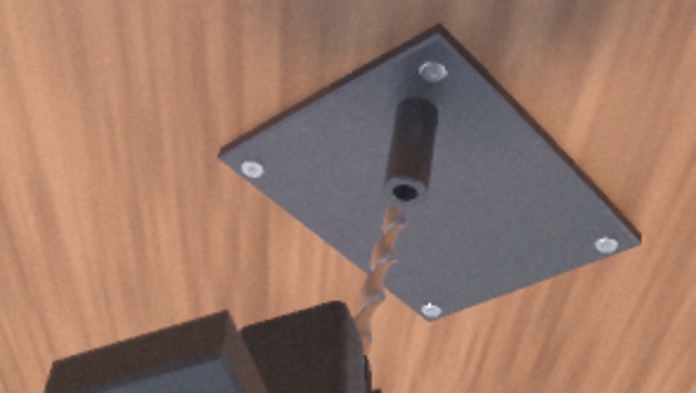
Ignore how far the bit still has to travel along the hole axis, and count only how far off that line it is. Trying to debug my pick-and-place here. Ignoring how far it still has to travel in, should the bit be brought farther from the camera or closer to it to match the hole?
Farther

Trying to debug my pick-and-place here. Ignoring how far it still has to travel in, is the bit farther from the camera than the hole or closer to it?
Closer

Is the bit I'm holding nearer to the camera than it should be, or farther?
It's nearer than it should be.

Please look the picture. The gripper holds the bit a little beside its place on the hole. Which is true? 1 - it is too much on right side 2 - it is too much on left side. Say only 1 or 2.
2

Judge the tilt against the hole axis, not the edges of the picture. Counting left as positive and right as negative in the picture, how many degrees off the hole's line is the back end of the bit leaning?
5°

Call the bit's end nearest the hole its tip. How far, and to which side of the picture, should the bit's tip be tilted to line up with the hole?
5° to the left

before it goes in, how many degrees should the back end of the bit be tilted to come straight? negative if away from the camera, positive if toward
-16°

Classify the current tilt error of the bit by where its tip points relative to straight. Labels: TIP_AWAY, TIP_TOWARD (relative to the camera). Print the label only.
TIP_AWAY
